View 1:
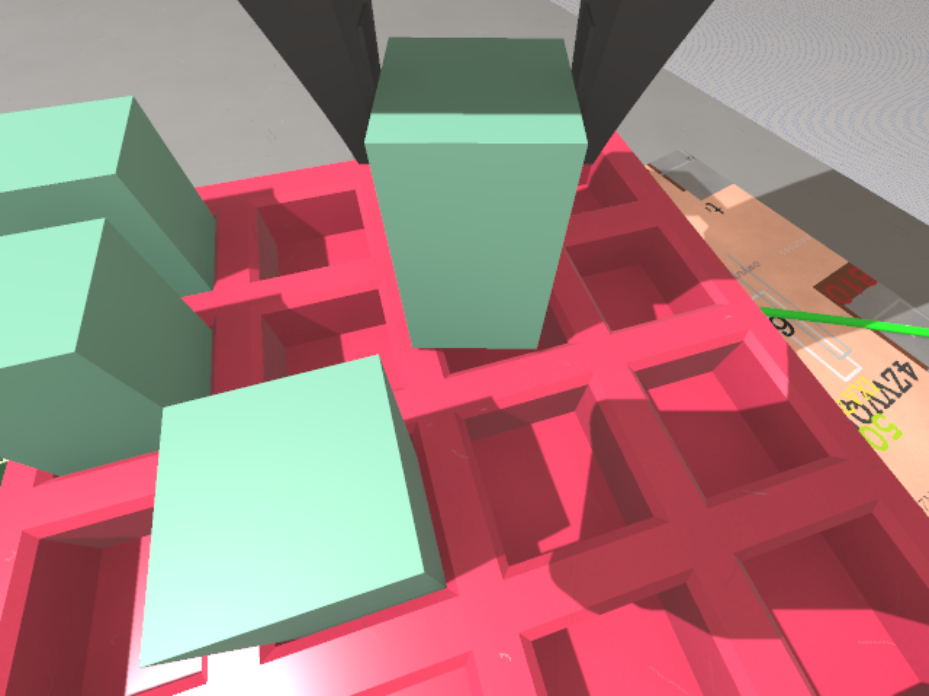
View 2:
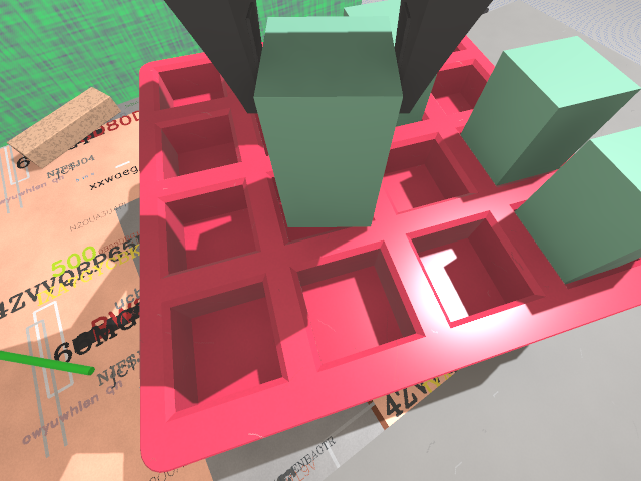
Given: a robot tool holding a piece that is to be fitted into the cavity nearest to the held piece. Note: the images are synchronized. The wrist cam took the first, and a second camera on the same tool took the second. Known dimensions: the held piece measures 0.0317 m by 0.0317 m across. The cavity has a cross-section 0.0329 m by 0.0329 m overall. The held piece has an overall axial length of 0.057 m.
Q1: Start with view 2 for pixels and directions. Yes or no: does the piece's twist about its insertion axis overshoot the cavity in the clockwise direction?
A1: Yes

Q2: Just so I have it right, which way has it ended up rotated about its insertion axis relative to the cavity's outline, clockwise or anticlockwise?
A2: Clockwise

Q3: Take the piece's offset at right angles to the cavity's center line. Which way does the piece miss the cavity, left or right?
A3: right

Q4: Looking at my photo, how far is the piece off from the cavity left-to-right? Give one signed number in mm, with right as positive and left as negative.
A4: +4.7 mm
